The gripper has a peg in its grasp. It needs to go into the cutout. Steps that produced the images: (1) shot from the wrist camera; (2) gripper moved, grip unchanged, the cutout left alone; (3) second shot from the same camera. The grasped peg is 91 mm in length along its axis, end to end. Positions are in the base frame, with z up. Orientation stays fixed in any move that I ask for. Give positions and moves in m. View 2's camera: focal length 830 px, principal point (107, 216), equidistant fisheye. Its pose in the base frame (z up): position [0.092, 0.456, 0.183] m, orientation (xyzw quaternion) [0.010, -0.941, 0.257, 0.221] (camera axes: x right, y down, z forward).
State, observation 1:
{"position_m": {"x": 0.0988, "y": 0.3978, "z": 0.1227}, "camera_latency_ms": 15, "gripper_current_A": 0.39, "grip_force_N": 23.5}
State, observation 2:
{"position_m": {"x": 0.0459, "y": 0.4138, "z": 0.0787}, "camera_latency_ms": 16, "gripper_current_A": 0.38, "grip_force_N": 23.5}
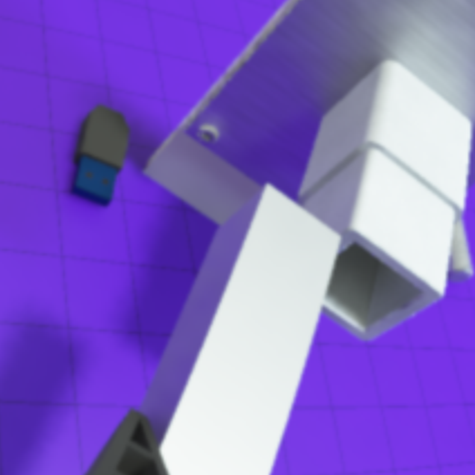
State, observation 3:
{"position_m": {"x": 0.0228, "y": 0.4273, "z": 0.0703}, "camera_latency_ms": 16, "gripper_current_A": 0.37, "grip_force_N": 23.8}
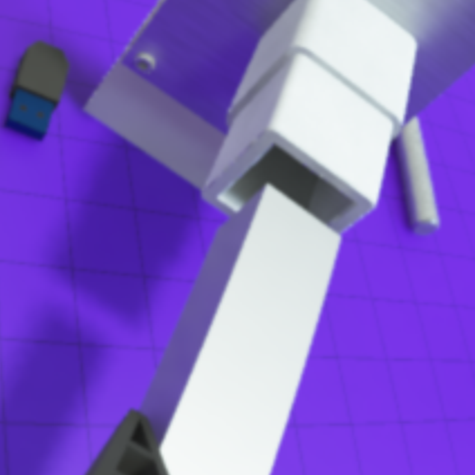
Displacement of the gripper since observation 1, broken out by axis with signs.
{"x": -0.0760, "y": 0.0295, "z": -0.0524}
